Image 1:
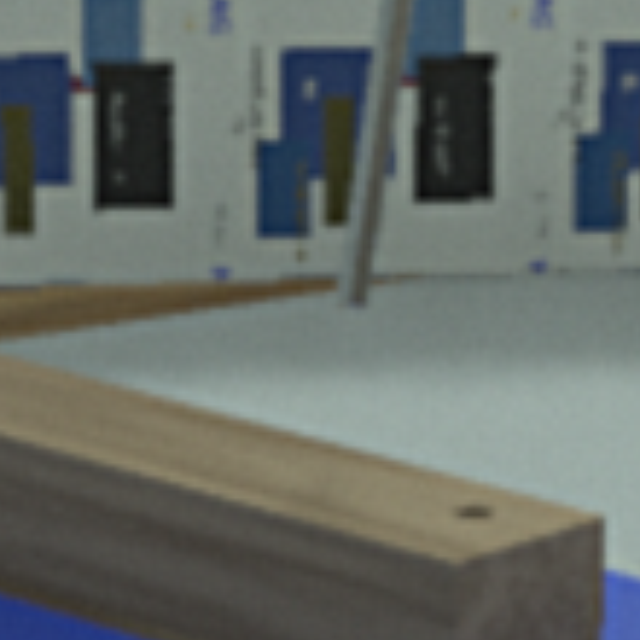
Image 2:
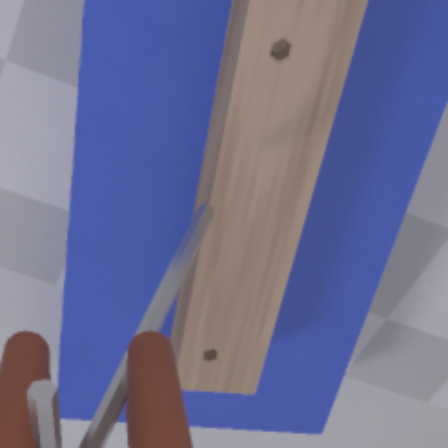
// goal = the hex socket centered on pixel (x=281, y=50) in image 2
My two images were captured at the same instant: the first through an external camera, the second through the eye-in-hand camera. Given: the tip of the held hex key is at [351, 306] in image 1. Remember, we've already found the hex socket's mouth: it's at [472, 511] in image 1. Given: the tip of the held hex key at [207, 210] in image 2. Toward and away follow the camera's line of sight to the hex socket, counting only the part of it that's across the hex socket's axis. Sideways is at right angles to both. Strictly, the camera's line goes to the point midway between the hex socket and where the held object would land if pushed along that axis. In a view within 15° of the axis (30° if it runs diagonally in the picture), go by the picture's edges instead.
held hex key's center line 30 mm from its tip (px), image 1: [392, 33]
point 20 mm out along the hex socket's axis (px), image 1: [474, 326]
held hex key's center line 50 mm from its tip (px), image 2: [129, 368]
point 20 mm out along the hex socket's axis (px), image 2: [299, 89]
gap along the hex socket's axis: 14.6 mm
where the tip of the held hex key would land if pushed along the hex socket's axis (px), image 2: [200, 177]
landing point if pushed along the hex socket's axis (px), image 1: [351, 436]

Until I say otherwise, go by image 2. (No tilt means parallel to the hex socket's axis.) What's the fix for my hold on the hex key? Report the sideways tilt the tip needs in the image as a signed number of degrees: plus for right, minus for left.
-22°

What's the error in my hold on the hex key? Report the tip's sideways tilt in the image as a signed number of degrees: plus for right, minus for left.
22°

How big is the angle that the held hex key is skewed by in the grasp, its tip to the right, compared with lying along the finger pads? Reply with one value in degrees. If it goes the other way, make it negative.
21

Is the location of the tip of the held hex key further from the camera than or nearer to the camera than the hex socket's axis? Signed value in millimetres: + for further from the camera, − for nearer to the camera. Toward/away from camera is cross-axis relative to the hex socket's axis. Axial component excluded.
20.5

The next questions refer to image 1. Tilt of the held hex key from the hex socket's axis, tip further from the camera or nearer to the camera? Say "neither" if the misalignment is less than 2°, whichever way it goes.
nearer
